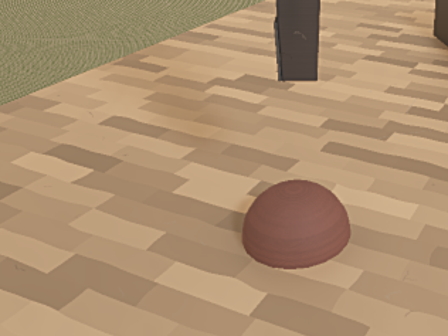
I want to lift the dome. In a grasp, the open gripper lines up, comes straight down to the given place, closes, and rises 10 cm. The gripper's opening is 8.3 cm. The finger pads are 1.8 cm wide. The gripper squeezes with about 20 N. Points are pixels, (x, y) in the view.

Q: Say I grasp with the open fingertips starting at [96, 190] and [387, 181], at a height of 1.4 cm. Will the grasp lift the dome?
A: No
